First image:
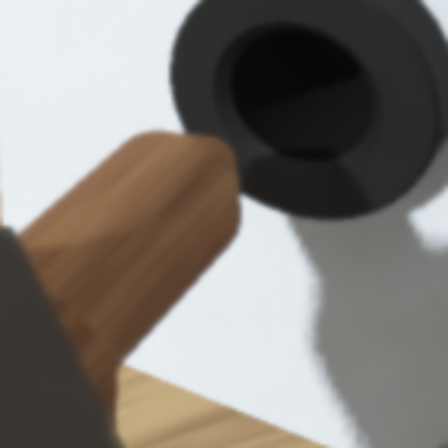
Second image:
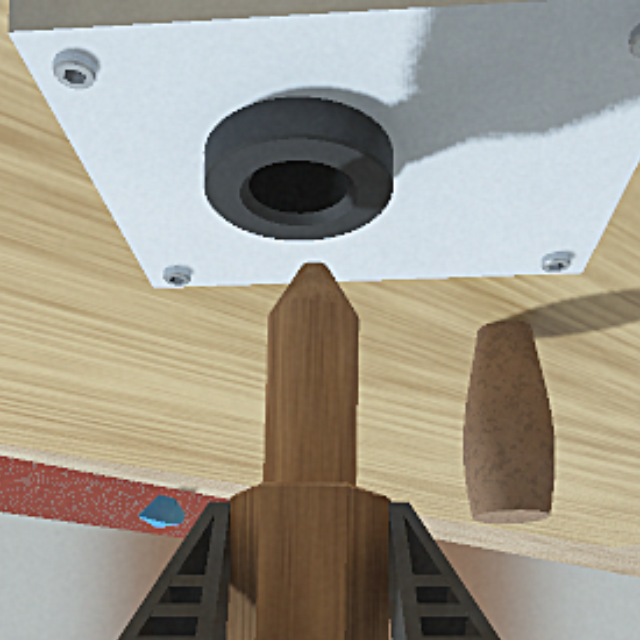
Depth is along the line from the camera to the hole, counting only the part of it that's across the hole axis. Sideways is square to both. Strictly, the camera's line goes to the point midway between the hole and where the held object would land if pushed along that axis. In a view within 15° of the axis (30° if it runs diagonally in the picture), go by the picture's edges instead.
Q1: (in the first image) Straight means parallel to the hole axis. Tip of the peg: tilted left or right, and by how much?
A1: Right by 2.1°
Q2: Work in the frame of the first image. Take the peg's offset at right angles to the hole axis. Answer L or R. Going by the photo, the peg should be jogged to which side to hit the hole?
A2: R
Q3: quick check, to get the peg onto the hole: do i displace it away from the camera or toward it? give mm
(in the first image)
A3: toward the camera, 3.3 mm
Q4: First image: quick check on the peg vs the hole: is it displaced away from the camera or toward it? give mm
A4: away from the camera, 3.3 mm
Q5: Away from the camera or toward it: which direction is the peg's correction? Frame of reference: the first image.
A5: Toward the camera.
